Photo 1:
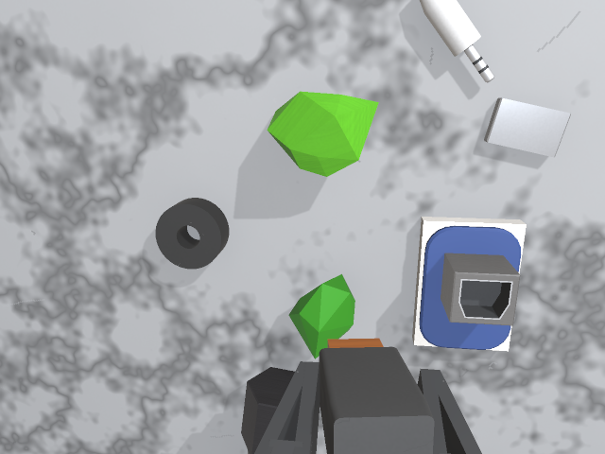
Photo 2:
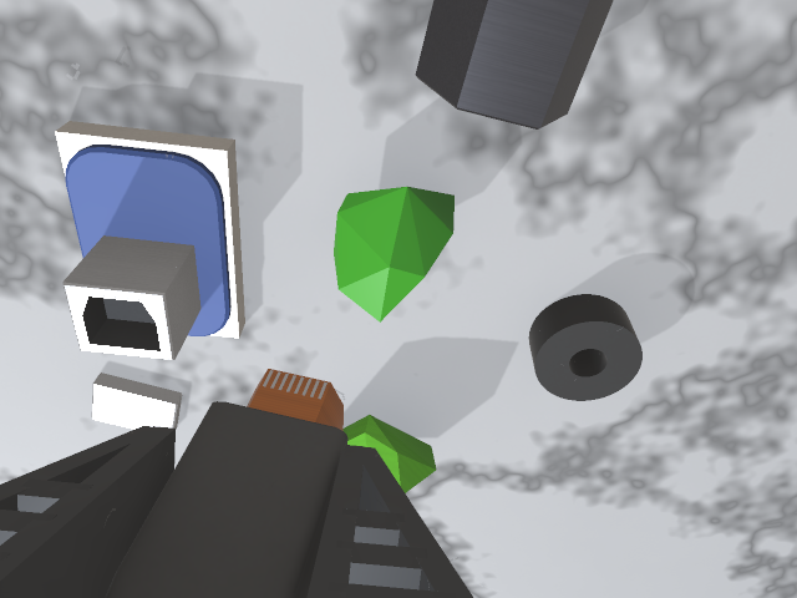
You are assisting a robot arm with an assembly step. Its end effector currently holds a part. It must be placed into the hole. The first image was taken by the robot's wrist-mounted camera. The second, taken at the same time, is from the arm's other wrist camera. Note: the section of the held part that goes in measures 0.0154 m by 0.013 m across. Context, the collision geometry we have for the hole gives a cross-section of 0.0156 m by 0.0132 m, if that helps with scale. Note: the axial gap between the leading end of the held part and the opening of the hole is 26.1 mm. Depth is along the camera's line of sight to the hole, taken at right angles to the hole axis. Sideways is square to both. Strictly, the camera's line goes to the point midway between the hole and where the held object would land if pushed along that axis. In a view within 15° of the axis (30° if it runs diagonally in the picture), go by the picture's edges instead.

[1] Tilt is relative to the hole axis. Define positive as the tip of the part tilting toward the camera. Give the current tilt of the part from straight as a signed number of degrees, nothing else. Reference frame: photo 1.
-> -3.5
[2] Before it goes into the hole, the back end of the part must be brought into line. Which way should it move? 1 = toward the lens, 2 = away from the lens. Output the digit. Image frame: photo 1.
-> 2
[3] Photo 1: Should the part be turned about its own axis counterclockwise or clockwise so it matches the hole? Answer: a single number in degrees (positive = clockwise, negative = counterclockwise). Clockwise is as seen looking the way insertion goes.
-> +0.5
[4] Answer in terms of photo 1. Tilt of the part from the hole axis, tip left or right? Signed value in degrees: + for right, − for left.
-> -10.7
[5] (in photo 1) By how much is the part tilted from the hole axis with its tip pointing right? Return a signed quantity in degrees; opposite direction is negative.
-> -10.7
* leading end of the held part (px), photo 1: [352, 358]
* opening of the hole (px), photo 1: [484, 299]
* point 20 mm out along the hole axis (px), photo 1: [501, 328]
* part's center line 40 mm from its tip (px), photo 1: [380, 443]
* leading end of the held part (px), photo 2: [300, 399]
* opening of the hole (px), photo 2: [120, 324]
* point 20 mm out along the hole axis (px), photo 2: [76, 389]
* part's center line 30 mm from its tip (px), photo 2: [228, 567]
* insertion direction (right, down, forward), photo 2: [0.04, -0.58, 0.81]
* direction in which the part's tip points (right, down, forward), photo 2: [0.21, -0.64, 0.74]
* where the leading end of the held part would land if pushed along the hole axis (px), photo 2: [322, 309]
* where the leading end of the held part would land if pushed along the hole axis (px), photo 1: [354, 318]
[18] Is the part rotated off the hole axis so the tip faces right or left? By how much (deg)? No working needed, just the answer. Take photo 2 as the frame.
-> right, 6.0°
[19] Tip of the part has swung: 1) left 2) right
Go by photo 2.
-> 2
